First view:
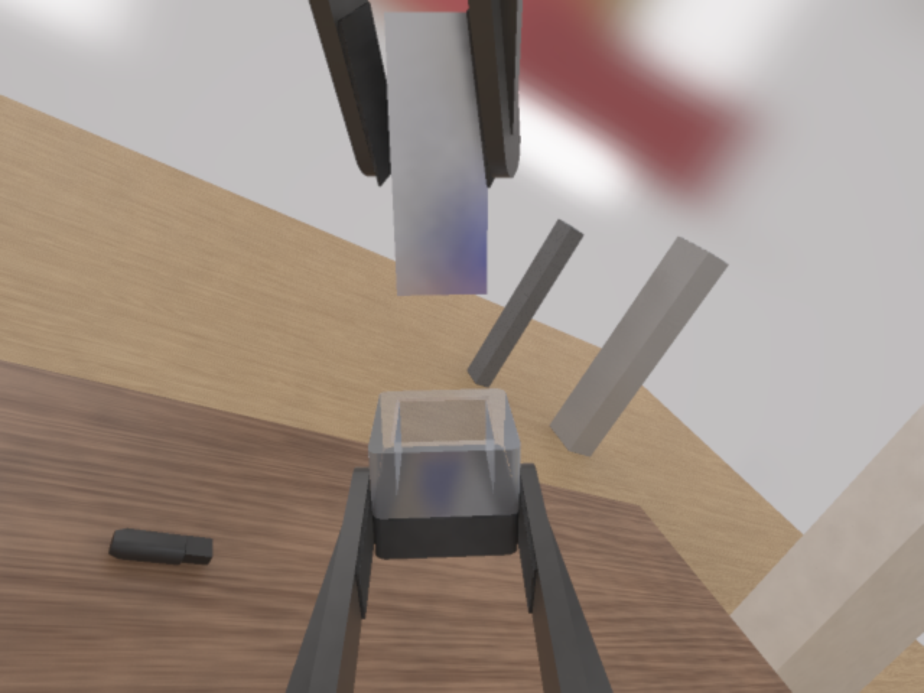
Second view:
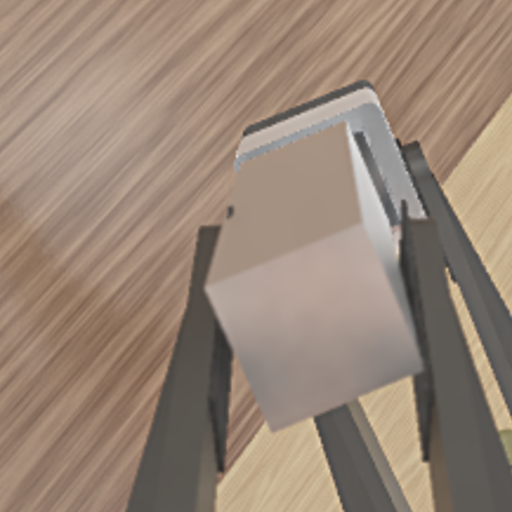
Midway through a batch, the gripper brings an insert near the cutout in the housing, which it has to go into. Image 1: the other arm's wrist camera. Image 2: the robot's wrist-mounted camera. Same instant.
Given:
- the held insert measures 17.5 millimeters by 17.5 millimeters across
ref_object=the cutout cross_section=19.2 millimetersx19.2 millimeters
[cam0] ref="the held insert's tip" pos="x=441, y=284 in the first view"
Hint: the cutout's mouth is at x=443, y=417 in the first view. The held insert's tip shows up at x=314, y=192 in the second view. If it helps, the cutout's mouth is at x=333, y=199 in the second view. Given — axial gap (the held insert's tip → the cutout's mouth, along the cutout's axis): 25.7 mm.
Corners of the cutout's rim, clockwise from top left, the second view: x=264, y=172, x=362, y=131, x=401, y=225, x=305, y=265
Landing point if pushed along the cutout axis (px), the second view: x=314, y=151
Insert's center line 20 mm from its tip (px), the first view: x=439, y=185

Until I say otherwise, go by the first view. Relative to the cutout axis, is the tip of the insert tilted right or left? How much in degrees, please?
0°
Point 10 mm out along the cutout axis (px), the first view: x=442, y=372
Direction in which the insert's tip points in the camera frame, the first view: [0.01, 0.95, 0.33]

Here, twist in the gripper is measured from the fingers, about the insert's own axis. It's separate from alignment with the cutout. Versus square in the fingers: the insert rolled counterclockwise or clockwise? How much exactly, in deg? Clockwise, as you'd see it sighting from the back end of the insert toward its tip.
21° counterclockwise

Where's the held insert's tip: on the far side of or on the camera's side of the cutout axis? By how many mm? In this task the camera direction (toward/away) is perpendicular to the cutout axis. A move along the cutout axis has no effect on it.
9.7 mm to the far side

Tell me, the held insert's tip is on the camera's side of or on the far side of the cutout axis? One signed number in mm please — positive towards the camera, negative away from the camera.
-9.7
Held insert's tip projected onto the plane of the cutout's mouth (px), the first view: x=443, y=398

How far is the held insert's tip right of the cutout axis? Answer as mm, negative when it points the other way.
0.1

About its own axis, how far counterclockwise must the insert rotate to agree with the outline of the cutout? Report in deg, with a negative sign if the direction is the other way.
0
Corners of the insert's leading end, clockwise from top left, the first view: x=401, y=276, x=480, y=275, x=487, y=294, x=396, y=295

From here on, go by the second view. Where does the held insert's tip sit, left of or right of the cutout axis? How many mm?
3.1 mm left
